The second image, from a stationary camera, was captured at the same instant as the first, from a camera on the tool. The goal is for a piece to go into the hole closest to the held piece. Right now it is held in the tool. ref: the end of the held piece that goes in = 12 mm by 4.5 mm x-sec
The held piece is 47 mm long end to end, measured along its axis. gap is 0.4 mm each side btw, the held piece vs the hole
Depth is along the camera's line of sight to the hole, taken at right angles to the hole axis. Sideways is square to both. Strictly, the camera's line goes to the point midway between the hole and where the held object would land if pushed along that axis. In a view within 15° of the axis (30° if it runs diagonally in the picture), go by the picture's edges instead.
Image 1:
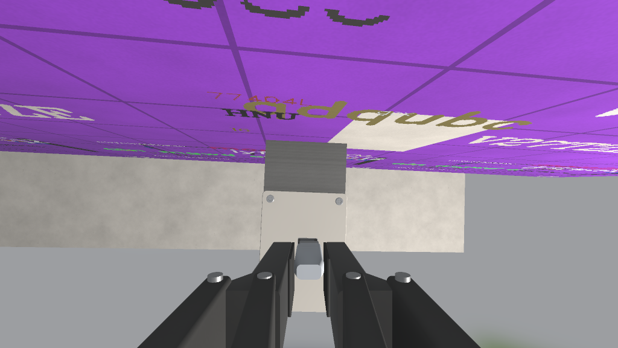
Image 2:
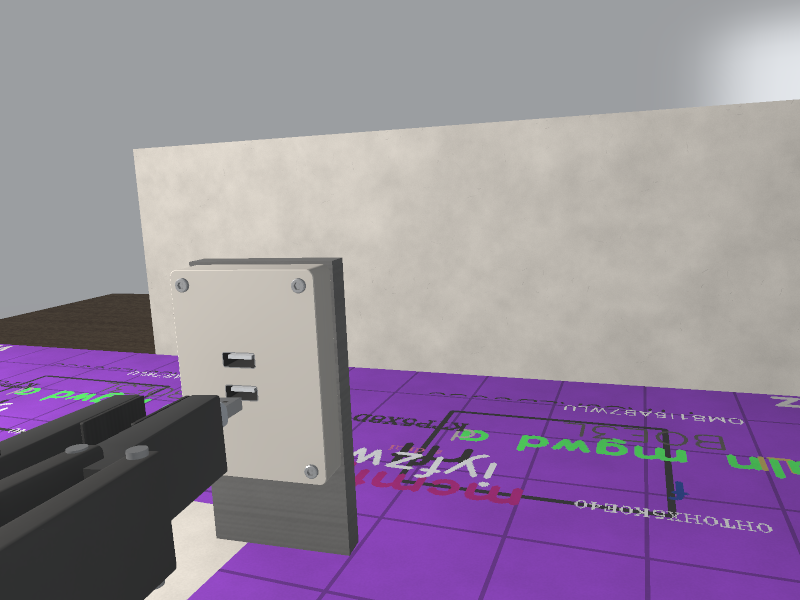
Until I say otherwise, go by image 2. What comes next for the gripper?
Tilt the piece's rear end 3° to the far side, pivoting on its tip. Roll it 2° clockwise, as seen from its rear end. Move the piece 0.8 mm to the near side. Then push it straight in.
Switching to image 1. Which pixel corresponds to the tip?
[309, 244]
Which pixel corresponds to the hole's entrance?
[307, 242]
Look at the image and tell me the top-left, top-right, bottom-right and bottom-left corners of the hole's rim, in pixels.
[298, 238], [317, 238], [316, 246], [297, 246]
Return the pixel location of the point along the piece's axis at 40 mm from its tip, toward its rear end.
[309, 267]
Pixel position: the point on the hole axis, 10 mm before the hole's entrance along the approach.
[308, 245]
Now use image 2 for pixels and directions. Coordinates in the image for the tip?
[226, 403]
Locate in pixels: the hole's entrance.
[241, 392]
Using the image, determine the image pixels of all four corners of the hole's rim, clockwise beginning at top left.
[225, 385], [256, 386], [257, 400], [226, 398]
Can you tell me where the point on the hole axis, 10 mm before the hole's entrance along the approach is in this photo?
[227, 402]
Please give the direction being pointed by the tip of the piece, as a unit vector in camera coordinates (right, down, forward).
[0.25, -0.14, 0.96]
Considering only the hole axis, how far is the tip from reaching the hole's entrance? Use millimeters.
9.5 mm
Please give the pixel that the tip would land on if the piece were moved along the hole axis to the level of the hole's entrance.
[240, 394]
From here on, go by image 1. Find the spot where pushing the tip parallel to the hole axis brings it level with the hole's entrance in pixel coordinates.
[308, 241]
